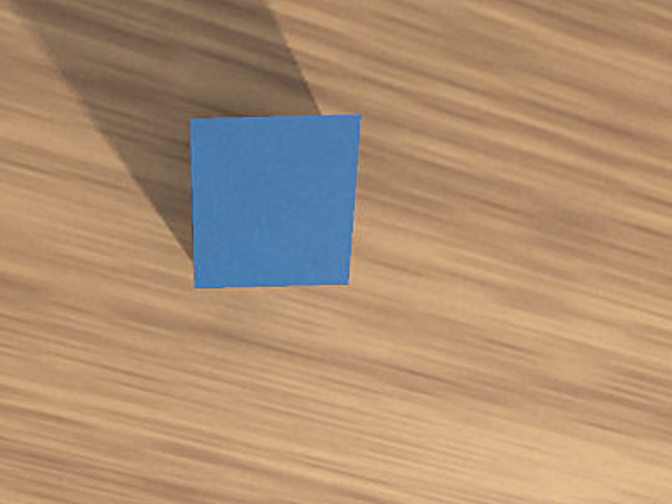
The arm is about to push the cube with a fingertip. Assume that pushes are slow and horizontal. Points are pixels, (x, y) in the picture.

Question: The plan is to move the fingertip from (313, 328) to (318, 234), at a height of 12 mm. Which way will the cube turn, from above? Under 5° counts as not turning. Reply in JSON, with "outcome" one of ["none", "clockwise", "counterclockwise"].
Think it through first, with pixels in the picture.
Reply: In the picture, it goes mostly up.
The center of mass is at (263, 199).
The push's line passes right of the center of mass.
Pushing up, right of the center of mass, turns it counterclockwise.
Answer: {"outcome": "counterclockwise"}
